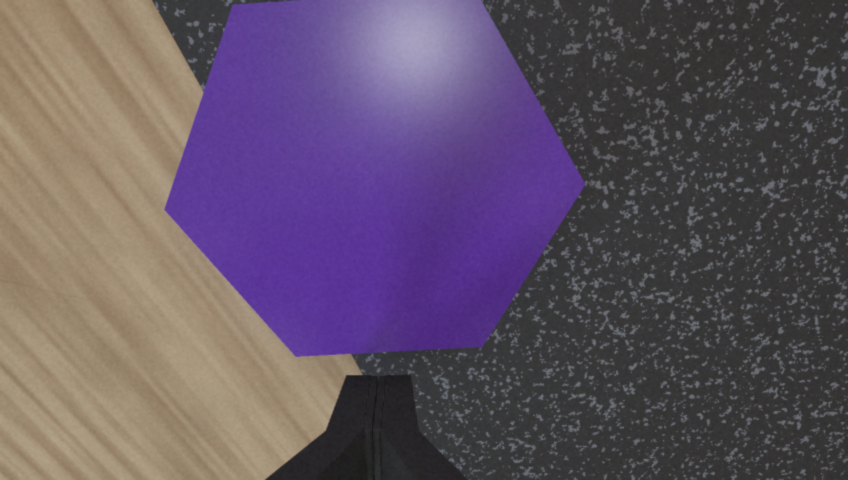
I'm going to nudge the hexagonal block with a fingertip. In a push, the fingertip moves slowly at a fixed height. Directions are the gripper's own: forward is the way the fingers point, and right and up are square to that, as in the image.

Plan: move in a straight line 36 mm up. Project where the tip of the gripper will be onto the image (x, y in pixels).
(376, 274)

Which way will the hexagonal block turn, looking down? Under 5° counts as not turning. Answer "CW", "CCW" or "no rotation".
no rotation
